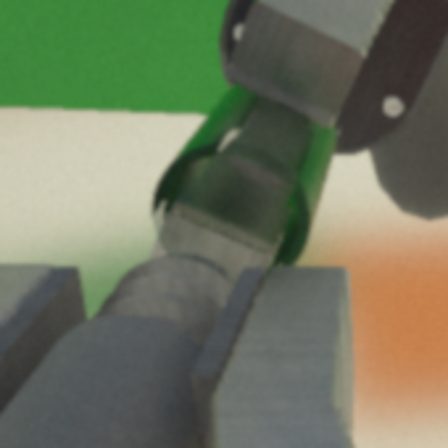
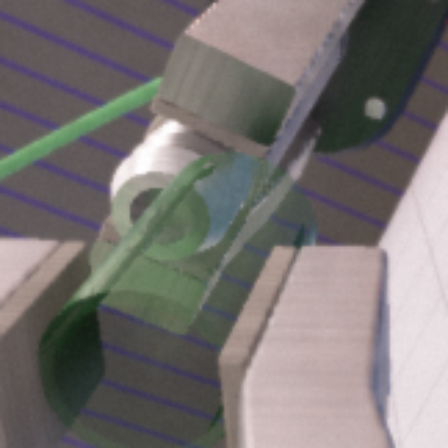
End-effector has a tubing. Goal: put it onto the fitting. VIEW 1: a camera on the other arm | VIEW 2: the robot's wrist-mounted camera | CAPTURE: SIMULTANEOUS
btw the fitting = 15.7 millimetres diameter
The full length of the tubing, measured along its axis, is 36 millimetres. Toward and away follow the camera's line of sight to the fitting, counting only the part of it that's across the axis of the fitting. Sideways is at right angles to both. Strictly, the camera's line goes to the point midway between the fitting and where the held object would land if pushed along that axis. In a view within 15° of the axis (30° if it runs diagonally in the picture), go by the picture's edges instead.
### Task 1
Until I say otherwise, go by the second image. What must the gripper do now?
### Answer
Shift the tubing 11 mm left. Then guide it straight on.
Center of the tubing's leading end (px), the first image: (231, 218)
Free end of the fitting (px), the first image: (188, 299)
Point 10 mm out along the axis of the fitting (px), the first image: (207, 265)
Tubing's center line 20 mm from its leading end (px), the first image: (257, 168)
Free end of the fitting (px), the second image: (161, 216)
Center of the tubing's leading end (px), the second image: (240, 223)
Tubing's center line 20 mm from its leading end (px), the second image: (192, 298)
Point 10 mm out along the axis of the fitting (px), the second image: (135, 248)
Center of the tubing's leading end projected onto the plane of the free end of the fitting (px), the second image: (245, 213)
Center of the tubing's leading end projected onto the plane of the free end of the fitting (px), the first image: (225, 228)
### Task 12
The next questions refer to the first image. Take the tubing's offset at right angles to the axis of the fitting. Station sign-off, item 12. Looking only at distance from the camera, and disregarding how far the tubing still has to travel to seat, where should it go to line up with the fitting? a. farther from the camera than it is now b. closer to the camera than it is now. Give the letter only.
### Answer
a
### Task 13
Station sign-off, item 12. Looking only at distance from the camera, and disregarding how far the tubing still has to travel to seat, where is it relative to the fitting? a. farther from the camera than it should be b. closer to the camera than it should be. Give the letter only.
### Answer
b
